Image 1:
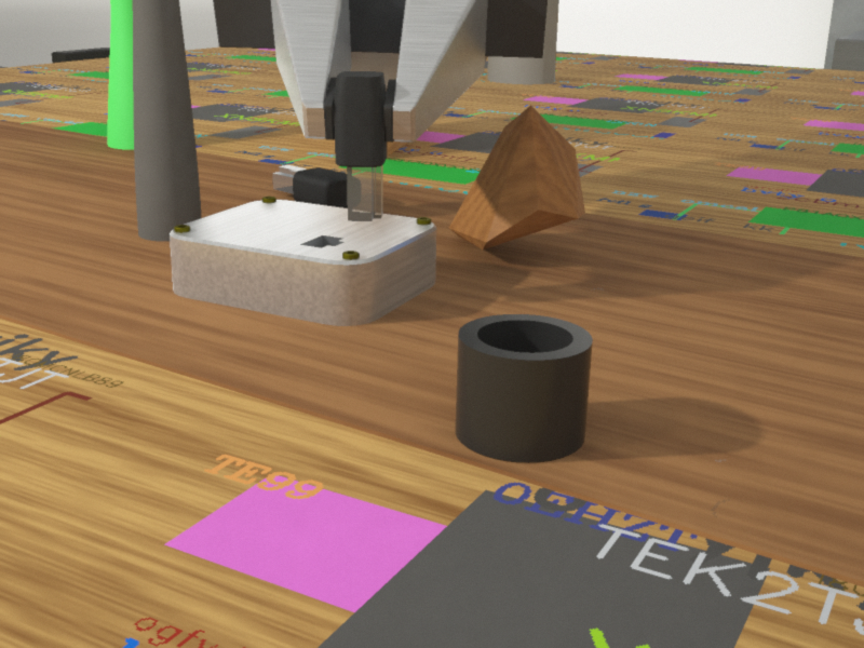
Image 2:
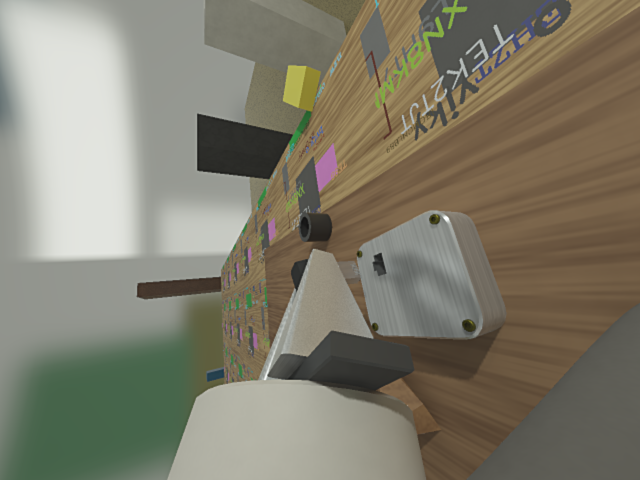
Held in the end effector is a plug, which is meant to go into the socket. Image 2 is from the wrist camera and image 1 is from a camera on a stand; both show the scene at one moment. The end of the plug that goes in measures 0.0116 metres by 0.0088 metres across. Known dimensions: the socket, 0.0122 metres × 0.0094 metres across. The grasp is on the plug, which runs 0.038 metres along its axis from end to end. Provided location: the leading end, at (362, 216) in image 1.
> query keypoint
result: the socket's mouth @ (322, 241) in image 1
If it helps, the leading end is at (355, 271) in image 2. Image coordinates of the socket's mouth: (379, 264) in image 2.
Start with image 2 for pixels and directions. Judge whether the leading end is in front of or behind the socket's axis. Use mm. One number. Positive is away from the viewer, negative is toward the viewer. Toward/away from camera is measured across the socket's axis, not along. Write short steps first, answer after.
Image 2: leading end at (355, 271), socket at (379, 264)
Image 1: leading end at (362, 216), socket at (322, 241)
Let g be the gap along the axis, d the offset away from image 2's camera, and s the offset downward in image 2
s ≈ 3.2 mm
In image 2 it looks 14.2 mm out along the axis: 0.74 g + 0.67 d - 0.01 s = 14.2
In image 1 it looks 6.7 mm out along the axis: 0.97 g - 0.17 d + 0.19 s = 6.7
Solving: g = 8.4 mm, d = 12.0 mm
So: 12.0
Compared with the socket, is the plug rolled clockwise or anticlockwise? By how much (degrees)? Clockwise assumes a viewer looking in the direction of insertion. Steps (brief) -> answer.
Across its leading end, its midline runs from (352, 264) to (360, 280)
Matched to the socket, that would run from (354, 262) to (357, 281)
So it's rolled about 23° anticlockwise
So: anticlockwise, 23°
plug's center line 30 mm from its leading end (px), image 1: (361, 105)
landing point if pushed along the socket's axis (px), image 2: (367, 270)
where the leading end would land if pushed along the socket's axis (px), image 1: (362, 246)
